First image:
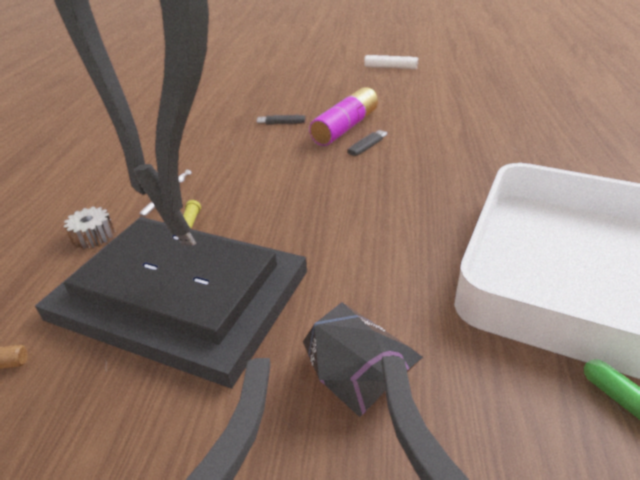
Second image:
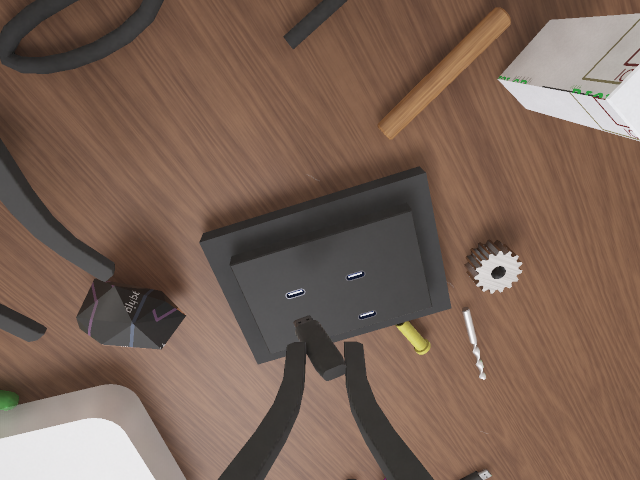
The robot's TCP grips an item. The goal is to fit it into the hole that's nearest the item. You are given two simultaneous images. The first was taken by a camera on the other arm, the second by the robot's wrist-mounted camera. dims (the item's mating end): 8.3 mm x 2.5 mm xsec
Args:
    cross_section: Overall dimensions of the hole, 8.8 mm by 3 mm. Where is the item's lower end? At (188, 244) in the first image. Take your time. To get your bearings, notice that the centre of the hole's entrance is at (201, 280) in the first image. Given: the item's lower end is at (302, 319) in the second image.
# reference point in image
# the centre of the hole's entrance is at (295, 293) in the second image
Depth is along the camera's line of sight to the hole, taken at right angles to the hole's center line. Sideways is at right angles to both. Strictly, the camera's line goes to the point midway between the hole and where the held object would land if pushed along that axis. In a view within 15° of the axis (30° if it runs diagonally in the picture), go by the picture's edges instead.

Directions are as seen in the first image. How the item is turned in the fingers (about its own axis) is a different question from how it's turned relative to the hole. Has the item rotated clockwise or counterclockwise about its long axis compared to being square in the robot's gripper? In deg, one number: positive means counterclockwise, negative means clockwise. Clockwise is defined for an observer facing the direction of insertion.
+10.9
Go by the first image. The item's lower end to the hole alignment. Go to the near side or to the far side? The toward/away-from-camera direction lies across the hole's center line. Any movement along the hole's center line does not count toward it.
near side
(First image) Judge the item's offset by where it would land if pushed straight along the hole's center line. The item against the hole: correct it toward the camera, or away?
toward the camera
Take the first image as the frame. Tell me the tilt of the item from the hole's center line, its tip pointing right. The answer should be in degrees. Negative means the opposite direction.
+13.9
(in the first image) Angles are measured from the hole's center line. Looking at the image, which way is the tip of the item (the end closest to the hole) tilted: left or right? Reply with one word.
right
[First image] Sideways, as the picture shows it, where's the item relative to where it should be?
Too far left
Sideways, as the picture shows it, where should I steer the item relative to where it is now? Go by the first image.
Further right
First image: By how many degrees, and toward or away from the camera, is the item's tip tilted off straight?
8.6 degrees, toward the camera.
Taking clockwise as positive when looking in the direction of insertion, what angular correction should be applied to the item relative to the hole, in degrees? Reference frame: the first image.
-5.7°
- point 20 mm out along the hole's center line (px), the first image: (192, 246)
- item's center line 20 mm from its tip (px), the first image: (166, 207)
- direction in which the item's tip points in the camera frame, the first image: [0.32, 0.77, 0.55]
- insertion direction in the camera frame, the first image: [0.04, 0.78, 0.62]
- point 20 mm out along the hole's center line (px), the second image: (296, 319)
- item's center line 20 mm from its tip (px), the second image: (317, 343)
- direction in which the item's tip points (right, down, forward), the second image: [-0.32, -0.28, 0.90]
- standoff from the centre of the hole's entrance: 21 mm
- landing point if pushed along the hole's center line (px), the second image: (300, 293)
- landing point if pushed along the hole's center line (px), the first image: (198, 278)
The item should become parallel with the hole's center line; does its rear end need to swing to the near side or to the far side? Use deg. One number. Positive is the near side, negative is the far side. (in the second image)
-7.6
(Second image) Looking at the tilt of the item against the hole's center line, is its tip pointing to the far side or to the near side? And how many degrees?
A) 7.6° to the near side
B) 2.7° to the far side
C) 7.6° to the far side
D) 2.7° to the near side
C
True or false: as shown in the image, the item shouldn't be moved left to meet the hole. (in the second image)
False
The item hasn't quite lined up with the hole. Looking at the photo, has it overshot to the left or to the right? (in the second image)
It has overshot to the right.
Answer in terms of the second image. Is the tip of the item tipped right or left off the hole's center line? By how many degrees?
left, 14.4°
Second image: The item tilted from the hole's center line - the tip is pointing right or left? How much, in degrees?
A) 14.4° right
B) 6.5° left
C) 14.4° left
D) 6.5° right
C
